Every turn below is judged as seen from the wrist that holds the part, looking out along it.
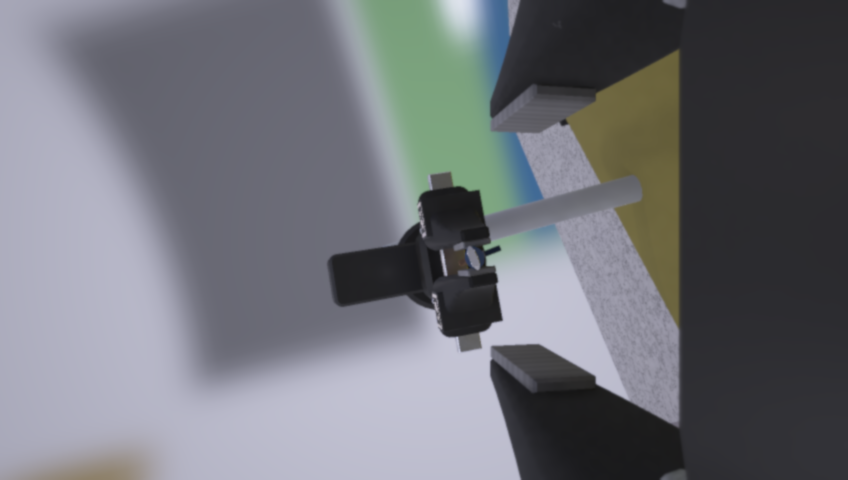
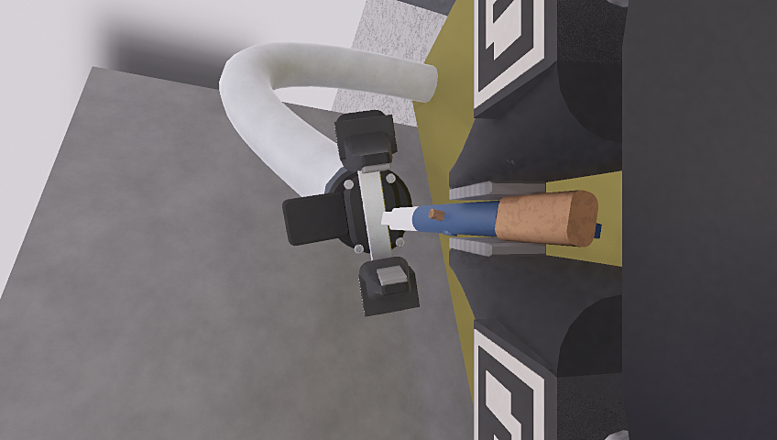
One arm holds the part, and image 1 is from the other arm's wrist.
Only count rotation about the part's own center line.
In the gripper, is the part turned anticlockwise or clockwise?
clockwise
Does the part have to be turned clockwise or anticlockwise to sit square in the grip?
anticlockwise
